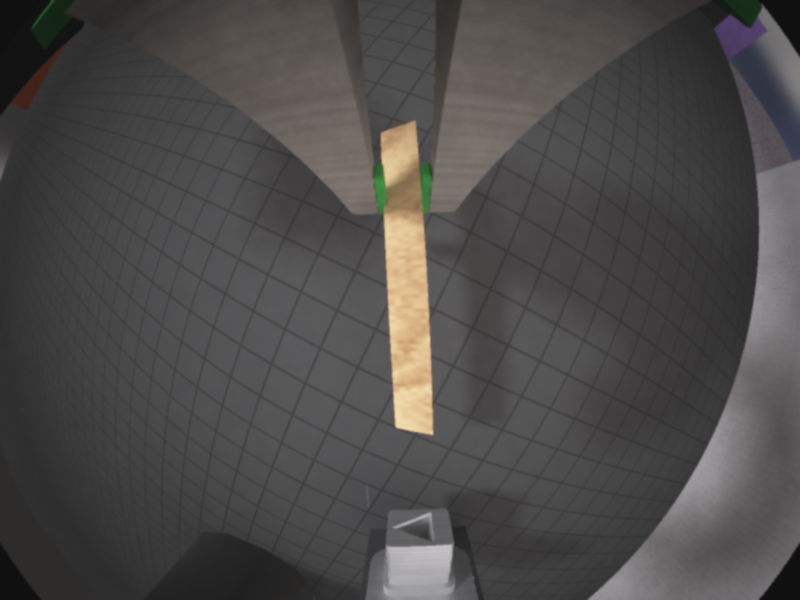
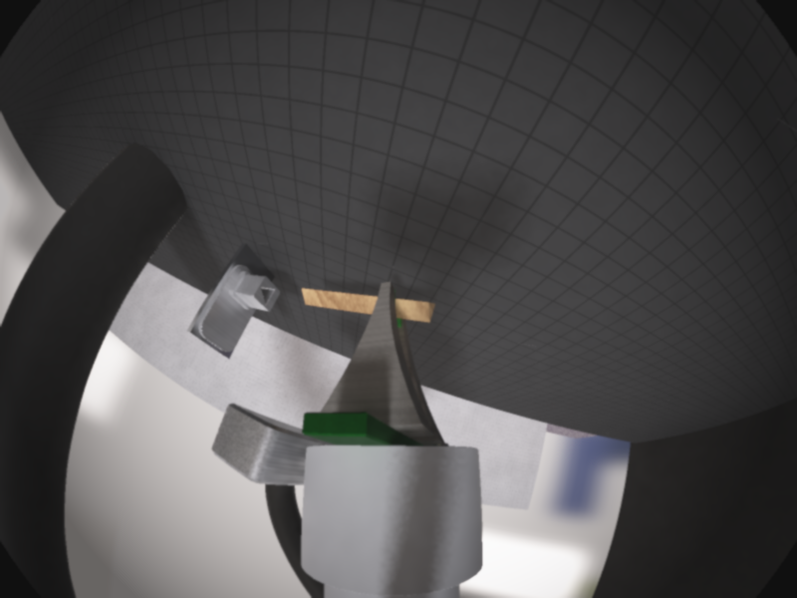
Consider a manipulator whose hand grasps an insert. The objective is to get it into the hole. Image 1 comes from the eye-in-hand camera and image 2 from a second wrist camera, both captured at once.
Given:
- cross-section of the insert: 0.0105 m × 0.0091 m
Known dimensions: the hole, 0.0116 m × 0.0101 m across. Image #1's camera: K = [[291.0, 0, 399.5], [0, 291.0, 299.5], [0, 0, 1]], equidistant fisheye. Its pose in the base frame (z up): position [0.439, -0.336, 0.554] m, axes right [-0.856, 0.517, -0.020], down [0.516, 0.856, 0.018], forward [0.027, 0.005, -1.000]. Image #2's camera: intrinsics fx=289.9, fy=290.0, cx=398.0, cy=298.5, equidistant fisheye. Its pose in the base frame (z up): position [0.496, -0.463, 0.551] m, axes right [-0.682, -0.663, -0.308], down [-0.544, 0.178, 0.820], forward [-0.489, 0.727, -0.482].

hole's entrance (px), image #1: (419, 527)
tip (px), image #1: (419, 426)
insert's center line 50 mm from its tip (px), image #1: (409, 228)
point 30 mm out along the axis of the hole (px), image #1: (419, 444)
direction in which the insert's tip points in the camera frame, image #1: [0.05, 1.00, 0.02]
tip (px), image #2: (306, 294)
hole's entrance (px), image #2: (267, 294)
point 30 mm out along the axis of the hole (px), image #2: (299, 299)
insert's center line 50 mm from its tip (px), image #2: (379, 303)
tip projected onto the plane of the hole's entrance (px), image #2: (270, 289)
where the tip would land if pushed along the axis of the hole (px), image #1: (419, 517)

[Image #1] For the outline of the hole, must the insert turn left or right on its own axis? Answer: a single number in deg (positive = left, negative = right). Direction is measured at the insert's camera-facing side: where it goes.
0

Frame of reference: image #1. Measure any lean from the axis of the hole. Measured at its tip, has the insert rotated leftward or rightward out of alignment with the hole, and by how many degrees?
Rightward, 2°

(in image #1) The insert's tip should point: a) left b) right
a

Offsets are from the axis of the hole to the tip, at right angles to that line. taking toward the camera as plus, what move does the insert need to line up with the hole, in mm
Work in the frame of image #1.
+4 mm

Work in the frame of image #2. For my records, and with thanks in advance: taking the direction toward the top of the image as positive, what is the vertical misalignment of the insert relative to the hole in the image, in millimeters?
+4 mm

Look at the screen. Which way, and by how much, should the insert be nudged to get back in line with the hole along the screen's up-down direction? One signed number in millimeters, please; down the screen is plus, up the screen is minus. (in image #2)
+4 mm
